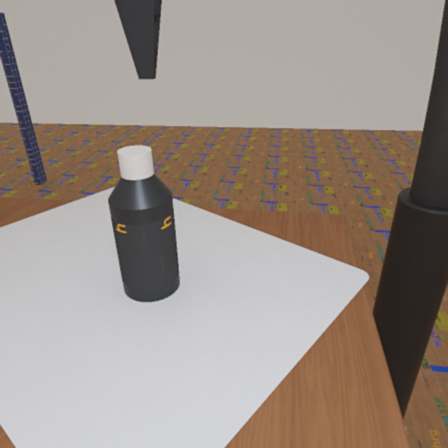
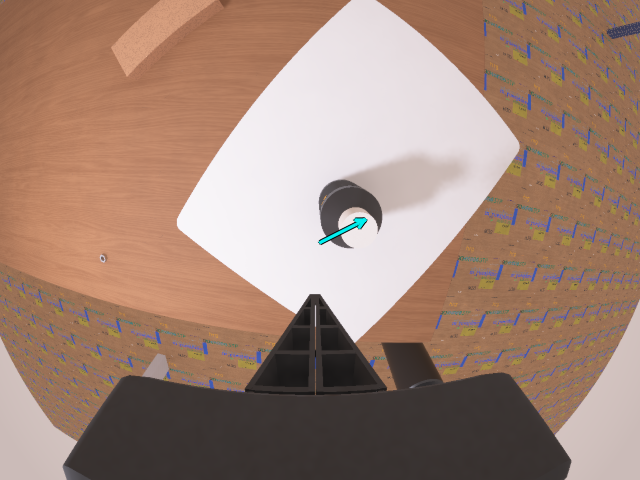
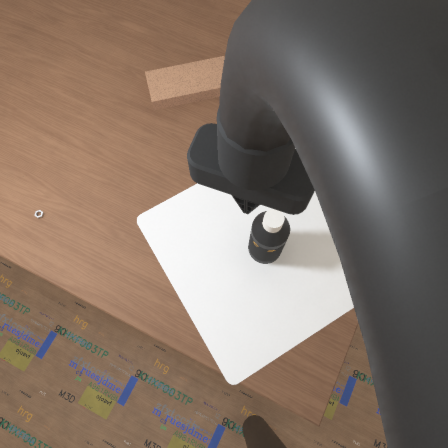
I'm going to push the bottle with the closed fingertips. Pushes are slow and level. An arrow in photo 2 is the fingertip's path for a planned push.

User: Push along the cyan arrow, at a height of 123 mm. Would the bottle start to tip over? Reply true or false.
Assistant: true
